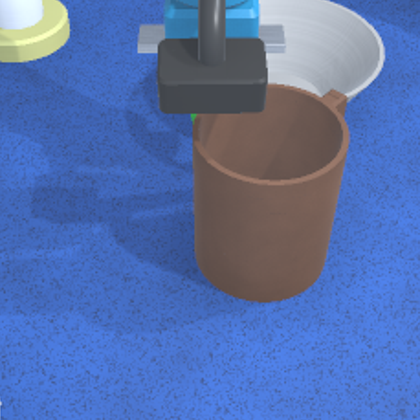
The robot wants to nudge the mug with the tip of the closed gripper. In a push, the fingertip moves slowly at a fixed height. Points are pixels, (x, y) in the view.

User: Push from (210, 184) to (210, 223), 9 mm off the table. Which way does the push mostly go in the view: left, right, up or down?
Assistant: down

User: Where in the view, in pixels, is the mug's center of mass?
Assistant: (269, 198)

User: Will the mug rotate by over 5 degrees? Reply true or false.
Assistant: true
